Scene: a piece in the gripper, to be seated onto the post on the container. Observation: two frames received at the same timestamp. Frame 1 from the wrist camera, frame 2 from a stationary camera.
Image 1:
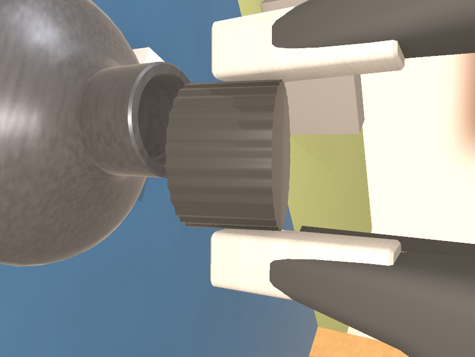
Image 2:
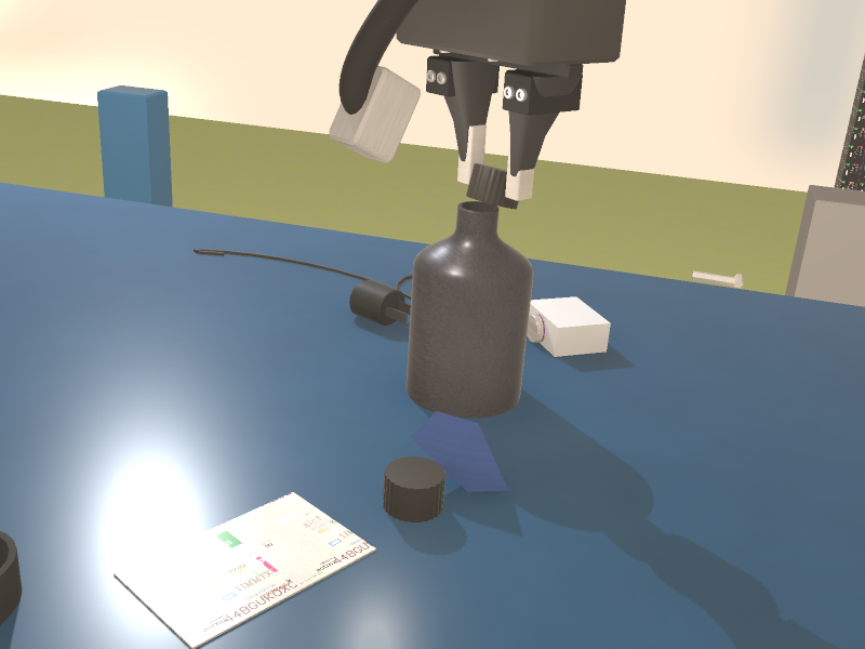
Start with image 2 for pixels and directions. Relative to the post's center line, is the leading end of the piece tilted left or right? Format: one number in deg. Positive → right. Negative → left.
-10.0
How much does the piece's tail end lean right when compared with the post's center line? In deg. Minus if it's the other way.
+10.0
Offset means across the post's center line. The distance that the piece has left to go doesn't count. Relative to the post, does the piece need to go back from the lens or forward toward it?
Back from the lens, 3 mm.
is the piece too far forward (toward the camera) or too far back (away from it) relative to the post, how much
too far forward, 3 mm
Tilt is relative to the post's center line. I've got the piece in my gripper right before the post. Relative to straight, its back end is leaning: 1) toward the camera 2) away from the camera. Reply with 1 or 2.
2
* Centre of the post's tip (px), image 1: (170, 120)
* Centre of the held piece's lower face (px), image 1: (194, 155)
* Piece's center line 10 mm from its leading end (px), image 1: (246, 156)
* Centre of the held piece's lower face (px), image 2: (491, 202)
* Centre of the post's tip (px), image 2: (478, 206)
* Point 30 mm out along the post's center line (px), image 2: (483, 148)
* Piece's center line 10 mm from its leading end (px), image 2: (496, 182)
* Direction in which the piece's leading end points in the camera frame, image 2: [-0.25, 0.95, 0.20]
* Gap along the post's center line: 4 mm
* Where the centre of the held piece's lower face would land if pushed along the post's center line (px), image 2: (490, 209)
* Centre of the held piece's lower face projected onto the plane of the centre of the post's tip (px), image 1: (178, 155)
